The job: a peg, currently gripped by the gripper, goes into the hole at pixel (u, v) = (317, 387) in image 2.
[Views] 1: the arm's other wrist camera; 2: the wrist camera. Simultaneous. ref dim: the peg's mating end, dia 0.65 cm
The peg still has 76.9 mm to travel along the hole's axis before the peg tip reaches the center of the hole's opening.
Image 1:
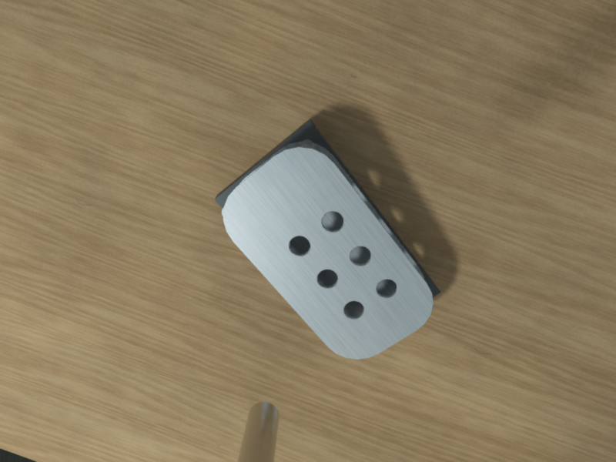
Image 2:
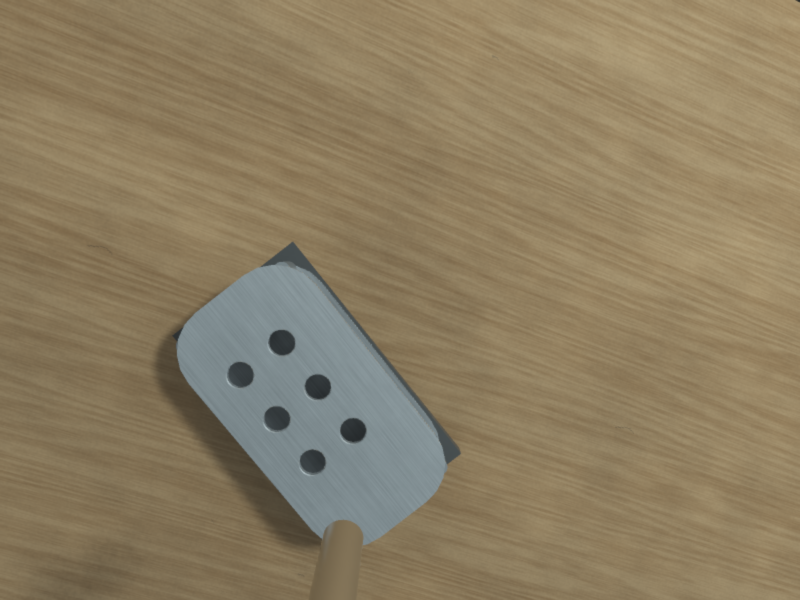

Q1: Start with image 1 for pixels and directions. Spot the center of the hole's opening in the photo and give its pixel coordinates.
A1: [327, 279]

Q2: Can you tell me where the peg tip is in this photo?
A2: [263, 415]

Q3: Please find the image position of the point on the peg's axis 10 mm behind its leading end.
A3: [257, 450]

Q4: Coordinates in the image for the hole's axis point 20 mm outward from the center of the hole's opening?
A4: [327, 304]

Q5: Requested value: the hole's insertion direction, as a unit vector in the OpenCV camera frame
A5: [0.04, -0.34, 0.94]

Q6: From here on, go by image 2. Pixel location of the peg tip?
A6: [343, 537]

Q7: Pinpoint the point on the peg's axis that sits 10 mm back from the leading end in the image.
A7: [335, 582]

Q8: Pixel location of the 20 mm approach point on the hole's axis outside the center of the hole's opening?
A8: [308, 405]

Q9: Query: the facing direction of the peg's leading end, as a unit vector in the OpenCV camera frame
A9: [0.00, -0.21, 0.98]

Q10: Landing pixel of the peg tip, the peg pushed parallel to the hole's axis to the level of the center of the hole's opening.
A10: [360, 405]

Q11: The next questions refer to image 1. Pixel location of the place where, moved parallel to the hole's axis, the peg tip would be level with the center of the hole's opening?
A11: [294, 265]

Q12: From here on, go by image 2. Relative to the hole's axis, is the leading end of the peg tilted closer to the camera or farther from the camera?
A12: closer

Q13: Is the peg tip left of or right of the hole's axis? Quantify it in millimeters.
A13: right, 14.0 mm

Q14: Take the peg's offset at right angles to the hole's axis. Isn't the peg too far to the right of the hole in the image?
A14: Yes

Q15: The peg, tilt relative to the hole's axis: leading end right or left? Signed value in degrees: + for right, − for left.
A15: 0

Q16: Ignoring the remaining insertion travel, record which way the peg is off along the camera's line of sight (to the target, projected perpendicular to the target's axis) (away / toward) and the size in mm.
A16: Away, 1.9 mm

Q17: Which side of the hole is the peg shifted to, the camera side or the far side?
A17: The far side, 1.9 mm.

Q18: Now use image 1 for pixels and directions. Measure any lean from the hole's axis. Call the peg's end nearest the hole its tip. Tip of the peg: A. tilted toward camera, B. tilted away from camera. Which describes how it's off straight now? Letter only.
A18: B
